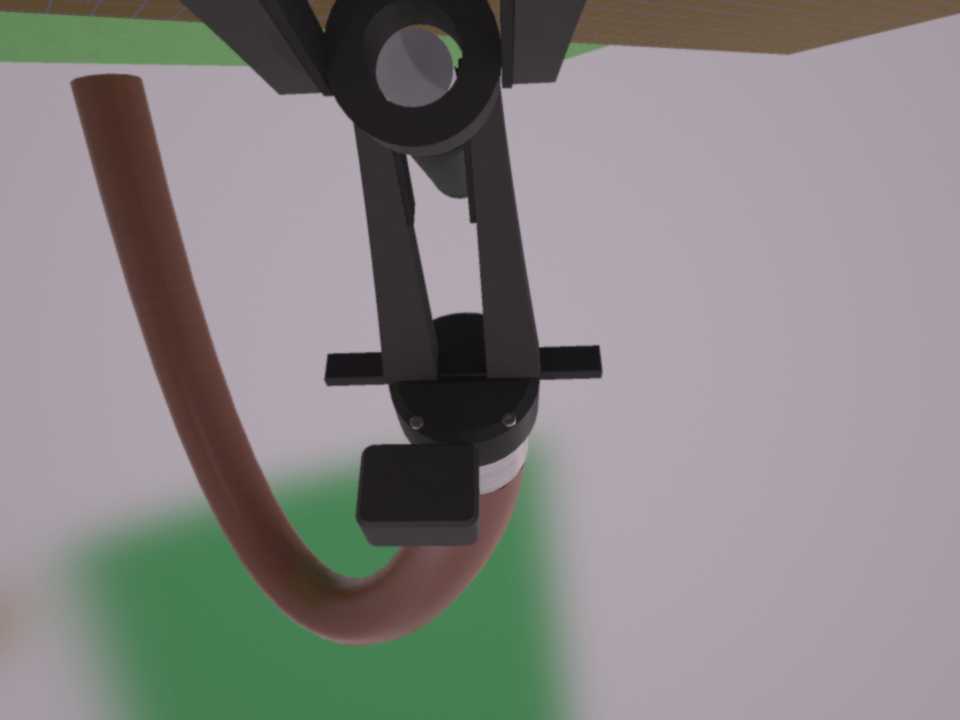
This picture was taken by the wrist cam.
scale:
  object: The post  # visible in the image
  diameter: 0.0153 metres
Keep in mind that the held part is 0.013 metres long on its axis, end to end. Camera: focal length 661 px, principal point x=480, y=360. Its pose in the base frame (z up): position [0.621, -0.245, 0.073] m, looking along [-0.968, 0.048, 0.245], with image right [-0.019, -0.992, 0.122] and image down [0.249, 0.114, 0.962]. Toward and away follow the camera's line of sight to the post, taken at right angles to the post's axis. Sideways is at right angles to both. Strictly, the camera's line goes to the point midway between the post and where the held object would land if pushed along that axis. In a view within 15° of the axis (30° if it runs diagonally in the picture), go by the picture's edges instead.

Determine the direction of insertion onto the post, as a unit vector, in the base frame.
[-0.99, 0.00, 0.11]
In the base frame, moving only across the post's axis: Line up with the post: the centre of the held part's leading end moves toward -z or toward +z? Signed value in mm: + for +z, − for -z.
-4.4
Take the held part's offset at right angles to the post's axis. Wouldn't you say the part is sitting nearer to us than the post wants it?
Yes
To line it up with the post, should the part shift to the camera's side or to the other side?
the other side
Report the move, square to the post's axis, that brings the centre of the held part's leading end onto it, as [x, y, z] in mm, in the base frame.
[-0.5, 2.3, -4.4]
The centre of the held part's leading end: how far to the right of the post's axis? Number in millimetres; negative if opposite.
0.9
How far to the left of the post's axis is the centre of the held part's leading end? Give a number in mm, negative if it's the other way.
-0.9
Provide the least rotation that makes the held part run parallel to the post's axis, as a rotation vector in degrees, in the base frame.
[0, 2, 0]
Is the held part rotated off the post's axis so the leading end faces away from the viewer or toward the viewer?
Away
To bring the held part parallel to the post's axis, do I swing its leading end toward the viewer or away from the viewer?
Toward
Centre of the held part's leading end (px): x=421, y=73
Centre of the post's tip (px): x=414, y=69
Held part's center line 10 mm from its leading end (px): x=413, y=58
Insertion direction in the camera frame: [0.03, -0.15, 0.99]
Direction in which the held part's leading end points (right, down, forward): [0.03, -0.18, 0.98]
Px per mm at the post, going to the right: 5.1
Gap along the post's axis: 12.5 mm
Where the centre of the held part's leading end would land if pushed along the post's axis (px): x=428, y=91
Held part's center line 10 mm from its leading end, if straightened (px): x=413, y=55
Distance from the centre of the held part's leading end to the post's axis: 4.9 mm
